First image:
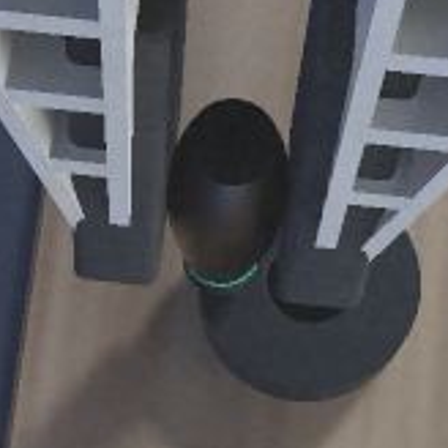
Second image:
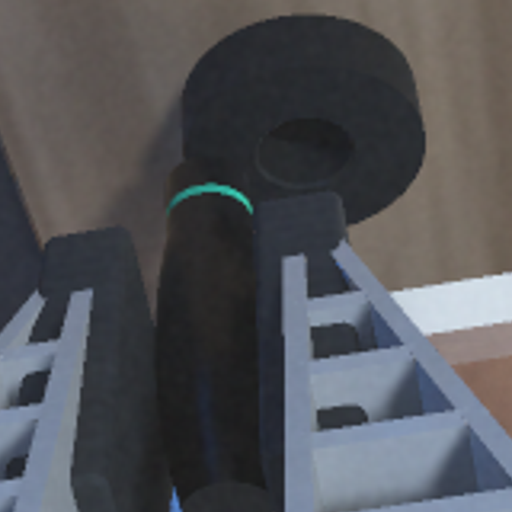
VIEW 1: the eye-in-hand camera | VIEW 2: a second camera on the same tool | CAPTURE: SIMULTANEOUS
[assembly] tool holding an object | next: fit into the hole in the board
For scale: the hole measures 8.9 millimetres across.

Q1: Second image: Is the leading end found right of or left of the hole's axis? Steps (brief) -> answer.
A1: Leading end at [206, 183], hole at [305, 154]
Gap along the axis ≈ 2.2 mm
Pushed straight in, it lands at [205, 166]
Its miss has a component of 100.5 px left
Scale that way ≈ 10.62 px/mm
Offset = 100.5 / 10.62 = 9.5 mm
So: Left
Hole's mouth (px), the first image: [310, 280]
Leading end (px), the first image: [220, 258]
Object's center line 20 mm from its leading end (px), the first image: [226, 199]
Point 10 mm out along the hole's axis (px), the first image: [319, 254]
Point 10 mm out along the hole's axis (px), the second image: [315, 234]
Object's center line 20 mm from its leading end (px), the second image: [217, 355]
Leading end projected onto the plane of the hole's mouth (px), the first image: [219, 263]
